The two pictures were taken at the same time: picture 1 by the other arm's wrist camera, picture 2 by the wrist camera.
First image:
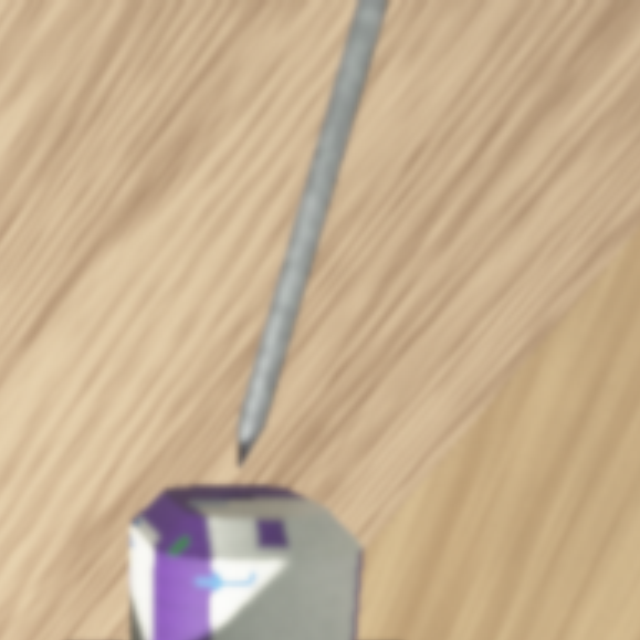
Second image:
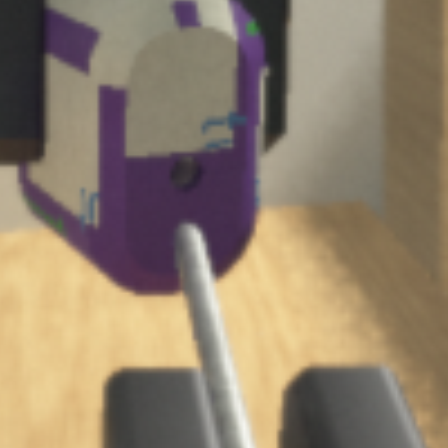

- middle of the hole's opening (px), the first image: (235, 497)
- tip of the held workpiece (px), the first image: (238, 468)
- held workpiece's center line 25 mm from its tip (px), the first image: (341, 111)
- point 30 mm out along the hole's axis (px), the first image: (254, 20)
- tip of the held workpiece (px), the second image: (183, 223)
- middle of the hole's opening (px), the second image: (186, 174)
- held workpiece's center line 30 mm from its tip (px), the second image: (224, 397)
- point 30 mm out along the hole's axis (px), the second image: (361, 280)
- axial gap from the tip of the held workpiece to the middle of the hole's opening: 1.7 mm
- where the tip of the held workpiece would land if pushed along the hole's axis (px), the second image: (175, 218)
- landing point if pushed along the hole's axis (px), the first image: (237, 491)
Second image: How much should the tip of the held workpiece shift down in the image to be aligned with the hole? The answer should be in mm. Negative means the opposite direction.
-3.4
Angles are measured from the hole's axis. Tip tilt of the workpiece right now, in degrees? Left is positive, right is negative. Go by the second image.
-15°
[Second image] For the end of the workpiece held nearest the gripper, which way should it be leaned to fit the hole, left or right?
right
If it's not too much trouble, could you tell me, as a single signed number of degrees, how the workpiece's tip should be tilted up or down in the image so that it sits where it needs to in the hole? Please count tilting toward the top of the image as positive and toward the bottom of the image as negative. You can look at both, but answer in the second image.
-6°
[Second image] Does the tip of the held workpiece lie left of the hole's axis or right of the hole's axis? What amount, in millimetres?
left, 0.7 mm
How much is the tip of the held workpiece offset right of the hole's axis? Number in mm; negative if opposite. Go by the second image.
-0.7
